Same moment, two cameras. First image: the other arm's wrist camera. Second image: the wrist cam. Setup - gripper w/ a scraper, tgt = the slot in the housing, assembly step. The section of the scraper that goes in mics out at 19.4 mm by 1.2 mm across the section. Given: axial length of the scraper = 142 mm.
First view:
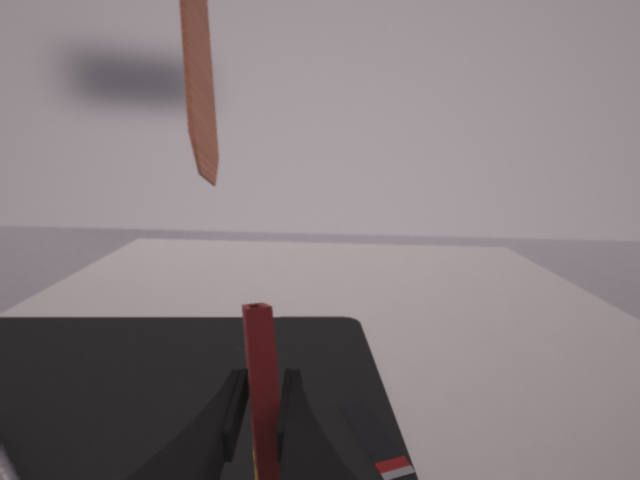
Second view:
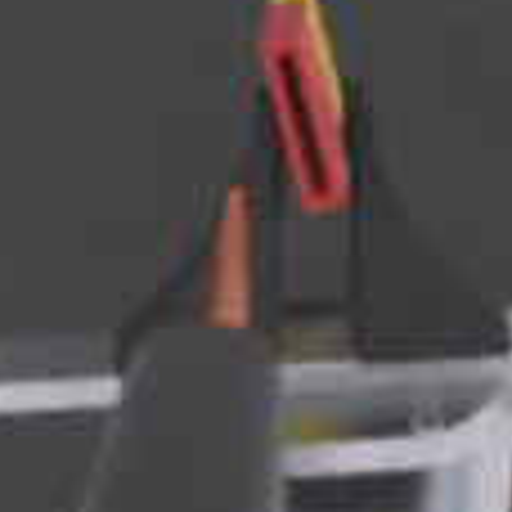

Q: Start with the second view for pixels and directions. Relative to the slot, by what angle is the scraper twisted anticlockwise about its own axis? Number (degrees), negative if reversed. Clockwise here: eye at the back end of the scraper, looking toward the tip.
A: -14
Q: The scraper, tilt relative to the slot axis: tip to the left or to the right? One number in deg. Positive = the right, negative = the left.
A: 0
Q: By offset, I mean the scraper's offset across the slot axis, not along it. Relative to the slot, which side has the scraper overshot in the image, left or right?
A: Left
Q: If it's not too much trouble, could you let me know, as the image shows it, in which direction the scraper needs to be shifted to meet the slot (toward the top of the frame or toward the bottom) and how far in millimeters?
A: Toward the top of the frame, 8.3 mm
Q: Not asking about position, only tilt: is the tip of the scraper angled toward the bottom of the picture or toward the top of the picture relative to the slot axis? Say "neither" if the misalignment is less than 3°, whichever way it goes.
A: neither
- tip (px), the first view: (207, 180)
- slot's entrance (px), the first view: (255, 305)
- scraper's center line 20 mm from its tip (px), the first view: (201, 97)
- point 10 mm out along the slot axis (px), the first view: (251, 264)
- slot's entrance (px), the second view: (303, 126)
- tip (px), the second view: (242, 248)
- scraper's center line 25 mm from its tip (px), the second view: (230, 314)
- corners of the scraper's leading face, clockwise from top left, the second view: (238, 203), (243, 203), (246, 291), (241, 291)
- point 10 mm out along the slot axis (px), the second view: (302, 143)
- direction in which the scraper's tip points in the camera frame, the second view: [-0.02, -0.31, 0.95]
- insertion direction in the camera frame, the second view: [-0.02, -0.31, 0.95]
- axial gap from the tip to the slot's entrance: 29.8 mm
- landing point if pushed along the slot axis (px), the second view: (253, 185)
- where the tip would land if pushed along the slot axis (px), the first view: (216, 311)
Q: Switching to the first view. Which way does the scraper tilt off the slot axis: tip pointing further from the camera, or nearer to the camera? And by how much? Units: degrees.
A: 0°
